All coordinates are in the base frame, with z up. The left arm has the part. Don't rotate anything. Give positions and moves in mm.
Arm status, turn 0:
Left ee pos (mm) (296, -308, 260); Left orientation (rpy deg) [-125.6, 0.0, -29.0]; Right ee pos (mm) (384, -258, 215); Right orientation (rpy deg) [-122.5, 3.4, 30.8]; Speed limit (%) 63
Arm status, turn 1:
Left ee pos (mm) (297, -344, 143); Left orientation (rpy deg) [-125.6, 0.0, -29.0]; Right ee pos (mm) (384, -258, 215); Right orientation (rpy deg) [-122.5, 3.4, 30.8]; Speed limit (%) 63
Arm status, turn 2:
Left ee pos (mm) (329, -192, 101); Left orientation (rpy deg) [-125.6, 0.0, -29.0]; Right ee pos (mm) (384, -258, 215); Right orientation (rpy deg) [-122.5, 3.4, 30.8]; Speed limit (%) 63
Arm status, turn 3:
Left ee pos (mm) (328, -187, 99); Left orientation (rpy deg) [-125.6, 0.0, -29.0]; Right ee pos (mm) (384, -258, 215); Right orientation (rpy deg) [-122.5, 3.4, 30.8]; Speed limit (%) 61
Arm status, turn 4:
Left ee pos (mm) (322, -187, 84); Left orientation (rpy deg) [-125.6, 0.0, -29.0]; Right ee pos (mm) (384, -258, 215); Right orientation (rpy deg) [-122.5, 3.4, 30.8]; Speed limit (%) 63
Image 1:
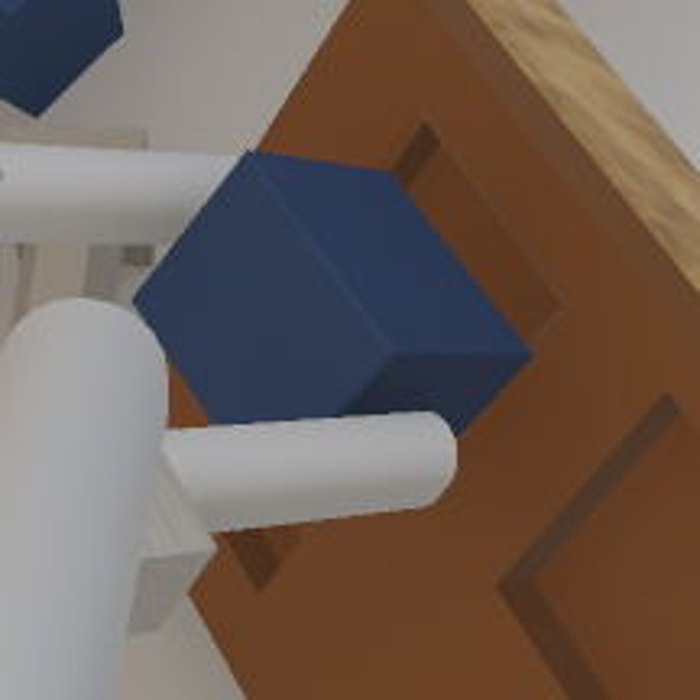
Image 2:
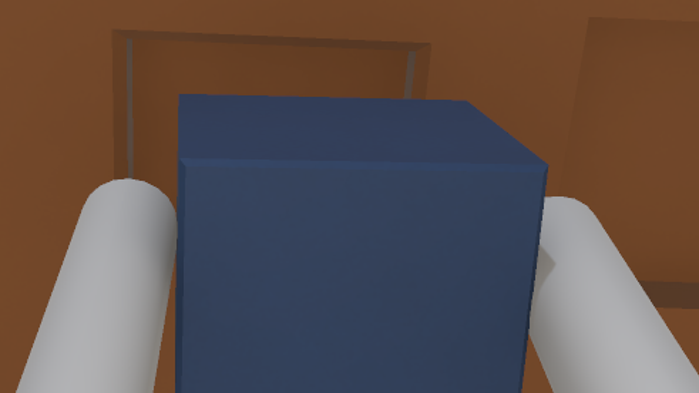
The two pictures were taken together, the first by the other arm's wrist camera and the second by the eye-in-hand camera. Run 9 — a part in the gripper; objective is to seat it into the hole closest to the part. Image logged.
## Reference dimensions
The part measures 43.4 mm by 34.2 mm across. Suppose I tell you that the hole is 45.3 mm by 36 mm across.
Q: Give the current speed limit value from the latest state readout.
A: 63%
